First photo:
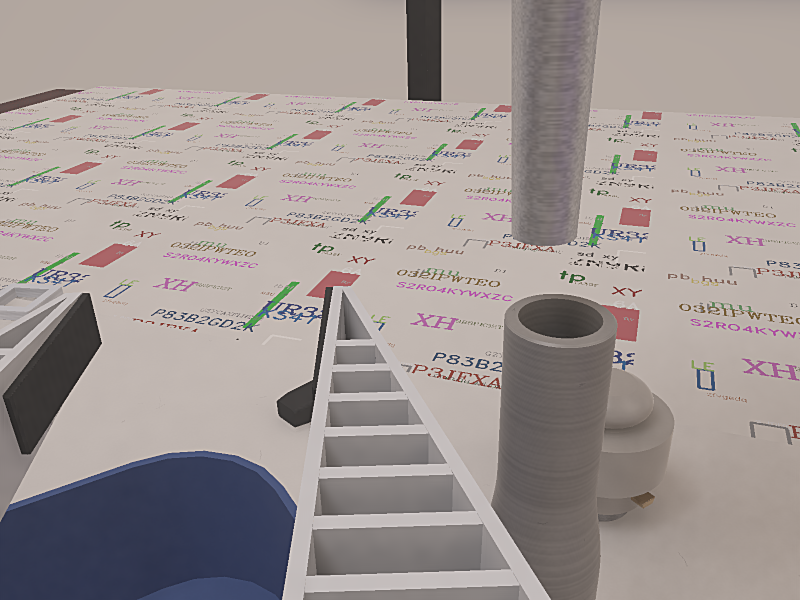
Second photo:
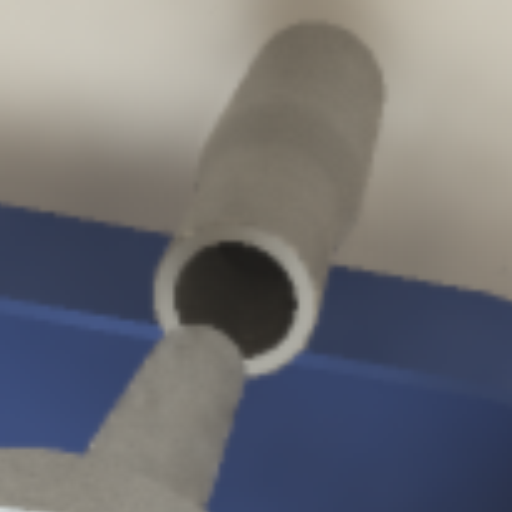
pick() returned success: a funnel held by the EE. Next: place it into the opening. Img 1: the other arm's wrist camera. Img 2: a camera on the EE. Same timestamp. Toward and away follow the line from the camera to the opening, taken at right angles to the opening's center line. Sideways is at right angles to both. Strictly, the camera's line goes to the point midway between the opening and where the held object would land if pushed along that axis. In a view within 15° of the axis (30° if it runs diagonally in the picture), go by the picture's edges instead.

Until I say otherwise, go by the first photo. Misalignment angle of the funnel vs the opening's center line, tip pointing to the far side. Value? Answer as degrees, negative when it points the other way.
-1
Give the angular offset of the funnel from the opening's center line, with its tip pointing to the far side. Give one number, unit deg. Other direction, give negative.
-1
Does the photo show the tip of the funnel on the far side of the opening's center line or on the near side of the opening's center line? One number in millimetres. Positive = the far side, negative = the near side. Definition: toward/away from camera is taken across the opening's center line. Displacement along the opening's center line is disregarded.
-0.9
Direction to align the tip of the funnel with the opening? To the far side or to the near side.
Far side
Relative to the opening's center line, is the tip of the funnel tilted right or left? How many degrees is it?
Right, 1 degree
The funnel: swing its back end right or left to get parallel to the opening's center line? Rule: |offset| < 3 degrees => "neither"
neither
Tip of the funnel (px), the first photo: (543, 234)
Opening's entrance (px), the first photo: (560, 317)
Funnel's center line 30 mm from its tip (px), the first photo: (553, 36)
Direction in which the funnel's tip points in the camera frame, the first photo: [0.04, 0.90, 0.44]
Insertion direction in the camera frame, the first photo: [0.03, 0.89, 0.45]
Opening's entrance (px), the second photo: (235, 301)
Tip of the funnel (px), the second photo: (197, 370)
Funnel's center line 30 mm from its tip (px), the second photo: (147, 477)
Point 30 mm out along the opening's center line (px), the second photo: (200, 391)
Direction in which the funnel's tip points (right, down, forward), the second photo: [0.00, -0.47, 0.88]
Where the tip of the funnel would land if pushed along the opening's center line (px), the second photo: (216, 325)
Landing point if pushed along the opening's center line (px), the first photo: (538, 318)
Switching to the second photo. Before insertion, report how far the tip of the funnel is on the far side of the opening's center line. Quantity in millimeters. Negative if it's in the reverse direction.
+3.7
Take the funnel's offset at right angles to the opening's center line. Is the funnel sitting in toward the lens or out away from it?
out
